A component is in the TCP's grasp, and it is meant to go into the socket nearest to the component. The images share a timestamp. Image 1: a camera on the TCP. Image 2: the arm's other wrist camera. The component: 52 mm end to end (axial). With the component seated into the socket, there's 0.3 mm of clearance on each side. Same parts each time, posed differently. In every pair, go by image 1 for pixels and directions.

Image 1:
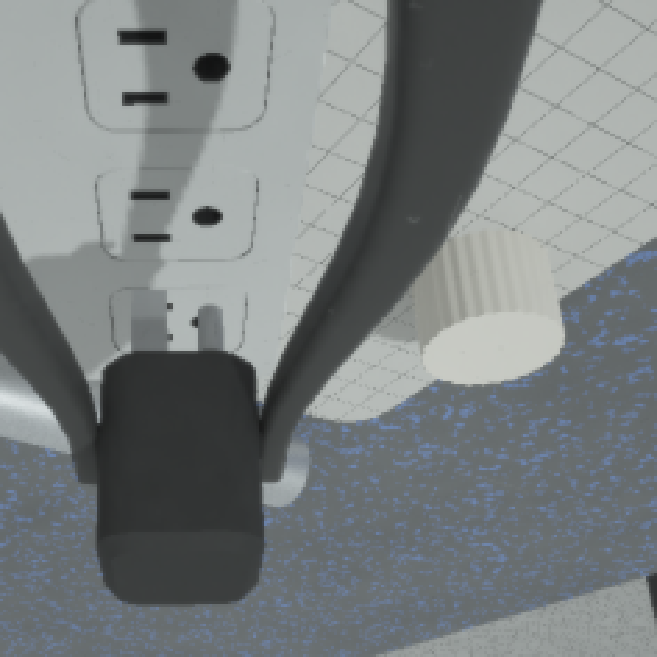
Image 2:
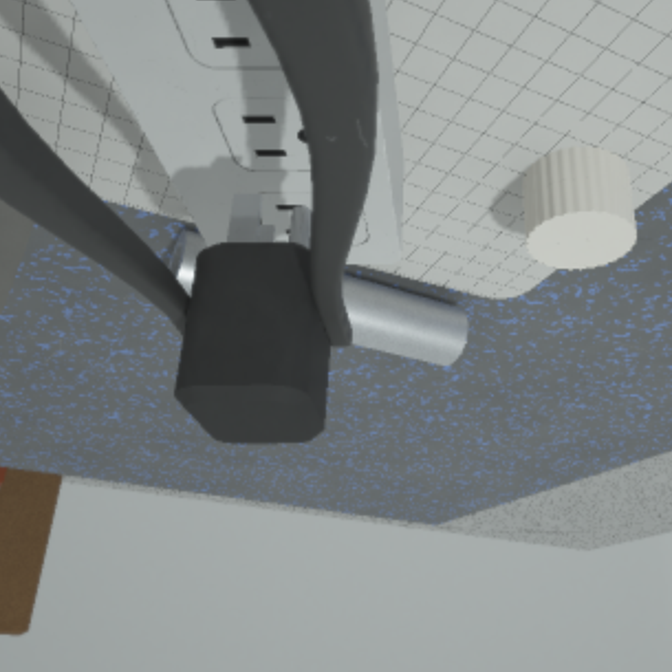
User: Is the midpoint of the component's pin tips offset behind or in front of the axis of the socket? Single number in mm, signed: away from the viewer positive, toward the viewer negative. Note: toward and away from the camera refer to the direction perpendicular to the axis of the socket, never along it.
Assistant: 0.0
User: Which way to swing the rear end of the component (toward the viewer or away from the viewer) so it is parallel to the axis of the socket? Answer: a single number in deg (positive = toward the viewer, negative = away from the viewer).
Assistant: 0
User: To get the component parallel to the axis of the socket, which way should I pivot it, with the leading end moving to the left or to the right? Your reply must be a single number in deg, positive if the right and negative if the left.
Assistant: 0
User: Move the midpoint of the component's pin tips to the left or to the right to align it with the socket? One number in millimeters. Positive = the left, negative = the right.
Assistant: 0.0
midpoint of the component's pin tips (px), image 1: (178, 310)

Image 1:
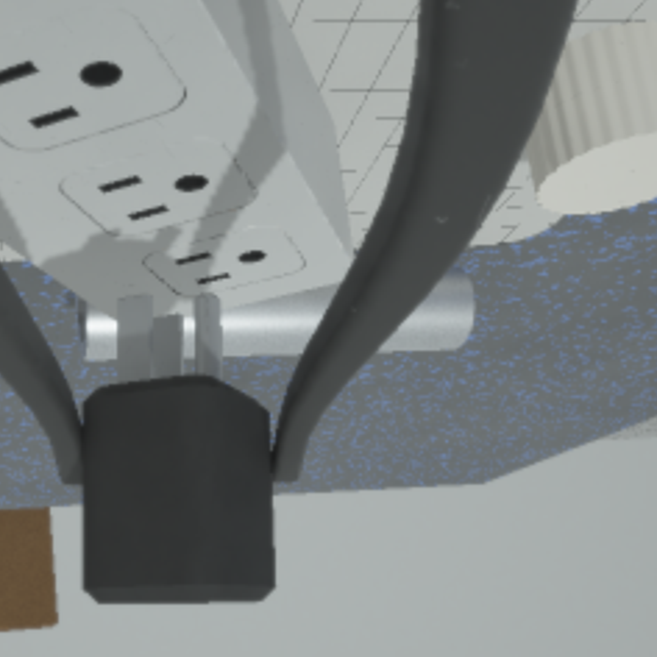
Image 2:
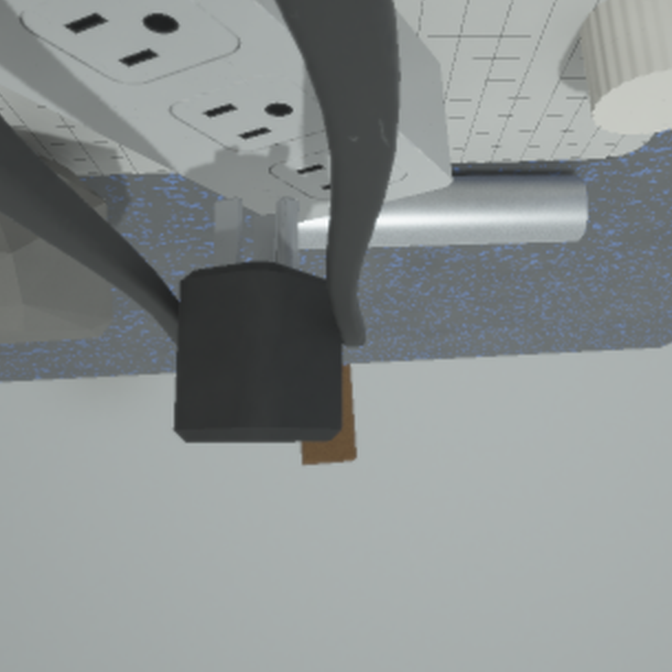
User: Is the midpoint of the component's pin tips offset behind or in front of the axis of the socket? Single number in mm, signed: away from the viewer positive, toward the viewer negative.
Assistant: 2.1
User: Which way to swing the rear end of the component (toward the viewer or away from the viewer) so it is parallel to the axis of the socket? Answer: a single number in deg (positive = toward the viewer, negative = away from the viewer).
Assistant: 3
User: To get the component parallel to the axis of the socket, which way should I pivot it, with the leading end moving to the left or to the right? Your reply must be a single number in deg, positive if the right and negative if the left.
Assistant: -5
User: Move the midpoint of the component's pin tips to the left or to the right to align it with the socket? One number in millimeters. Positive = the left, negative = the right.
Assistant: 0.8
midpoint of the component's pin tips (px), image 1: (176, 302)

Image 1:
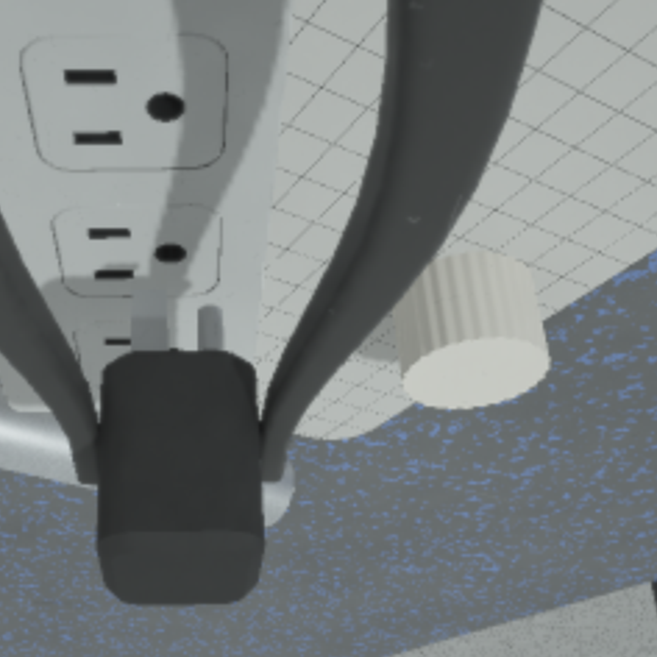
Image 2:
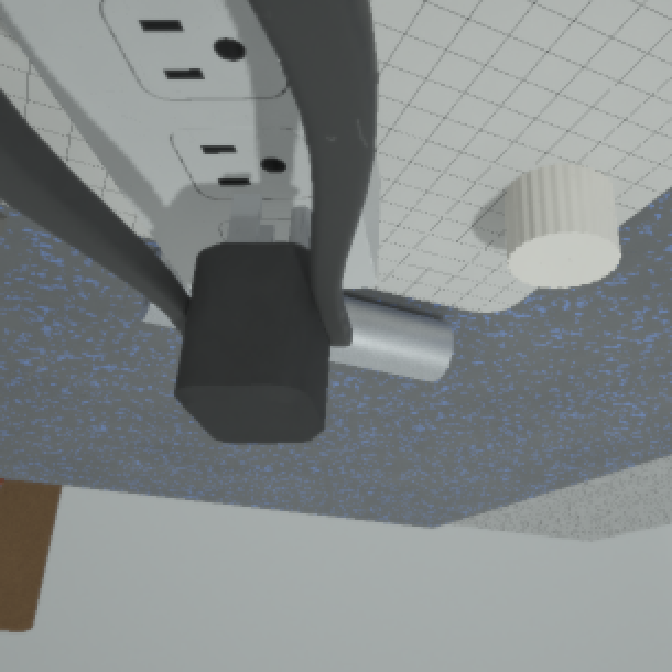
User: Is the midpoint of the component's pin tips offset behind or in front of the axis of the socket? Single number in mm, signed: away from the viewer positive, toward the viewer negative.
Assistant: 2.5
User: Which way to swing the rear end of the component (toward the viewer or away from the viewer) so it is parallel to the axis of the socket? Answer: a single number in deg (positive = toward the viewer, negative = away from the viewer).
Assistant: -1
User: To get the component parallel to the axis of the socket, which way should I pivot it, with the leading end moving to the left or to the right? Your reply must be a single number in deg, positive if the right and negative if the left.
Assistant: 0
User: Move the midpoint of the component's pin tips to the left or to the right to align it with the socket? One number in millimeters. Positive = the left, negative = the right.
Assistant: 7.2
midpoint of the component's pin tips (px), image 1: (178, 310)

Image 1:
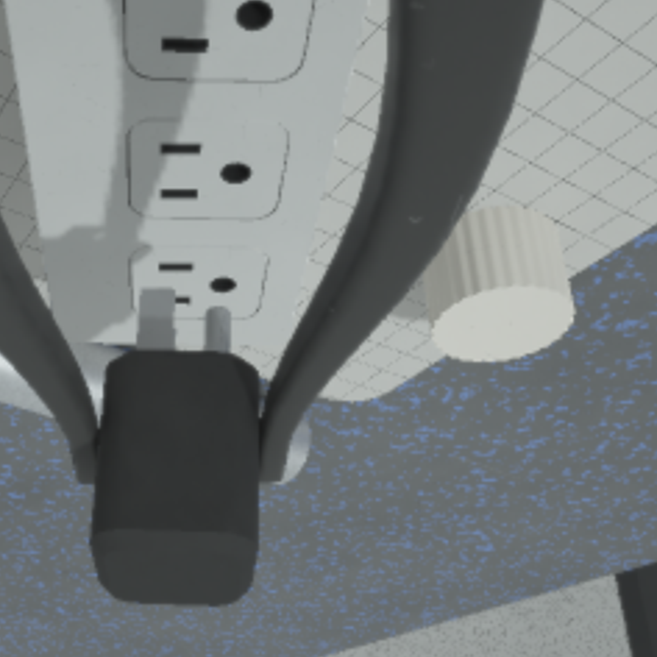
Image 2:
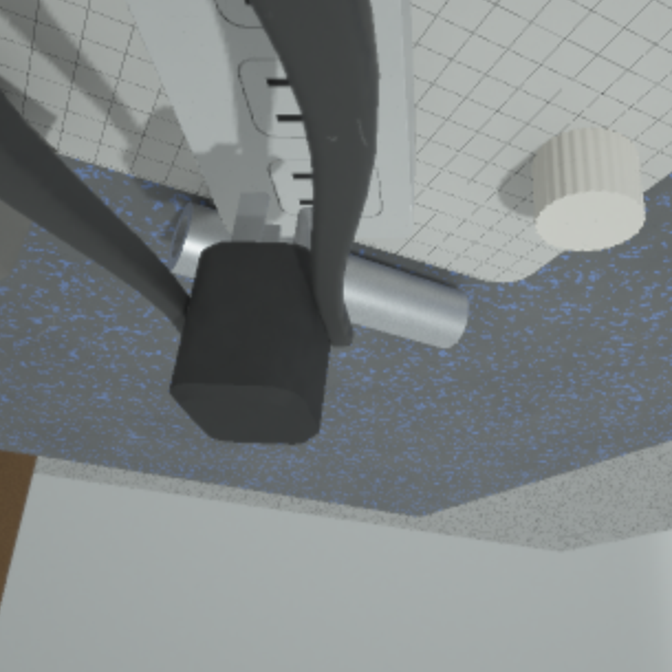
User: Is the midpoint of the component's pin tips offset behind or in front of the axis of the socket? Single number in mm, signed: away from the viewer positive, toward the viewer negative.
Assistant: 3.9
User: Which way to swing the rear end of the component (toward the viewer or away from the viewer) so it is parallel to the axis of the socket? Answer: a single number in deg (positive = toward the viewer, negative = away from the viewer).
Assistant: 0
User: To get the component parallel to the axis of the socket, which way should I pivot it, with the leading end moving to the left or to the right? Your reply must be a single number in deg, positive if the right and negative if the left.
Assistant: -2
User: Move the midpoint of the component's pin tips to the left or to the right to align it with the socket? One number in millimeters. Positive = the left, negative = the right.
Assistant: -3.9
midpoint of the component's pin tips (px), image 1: (186, 310)

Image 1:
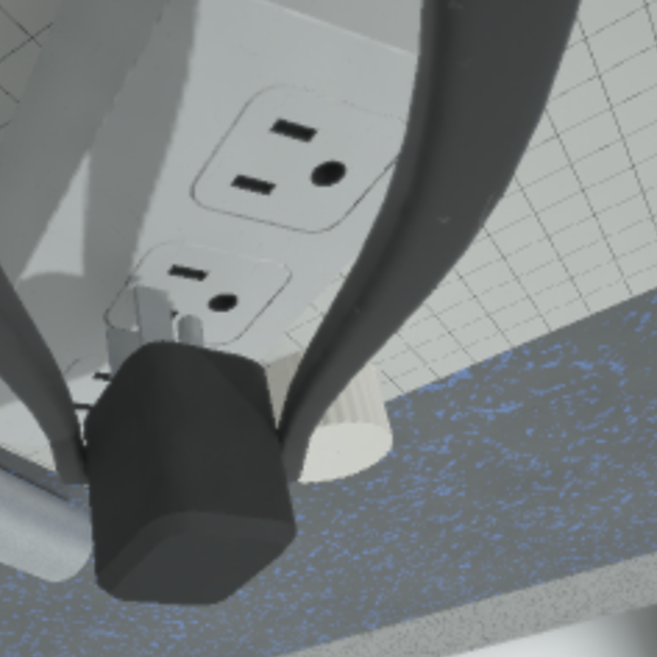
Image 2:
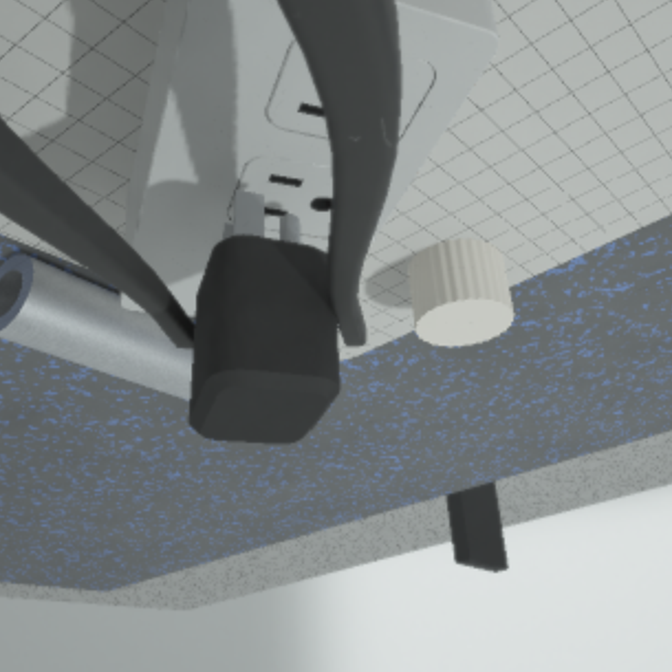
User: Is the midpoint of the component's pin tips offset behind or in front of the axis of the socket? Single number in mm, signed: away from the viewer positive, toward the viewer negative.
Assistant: -3.9
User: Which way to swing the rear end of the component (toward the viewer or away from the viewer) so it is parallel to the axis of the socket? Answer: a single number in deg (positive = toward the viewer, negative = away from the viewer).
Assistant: -2
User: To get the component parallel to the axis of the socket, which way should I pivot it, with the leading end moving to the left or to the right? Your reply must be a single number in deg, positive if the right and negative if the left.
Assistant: -1
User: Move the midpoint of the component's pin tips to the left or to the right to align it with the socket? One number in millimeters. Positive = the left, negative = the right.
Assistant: -7.3
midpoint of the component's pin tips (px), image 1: (160, 315)
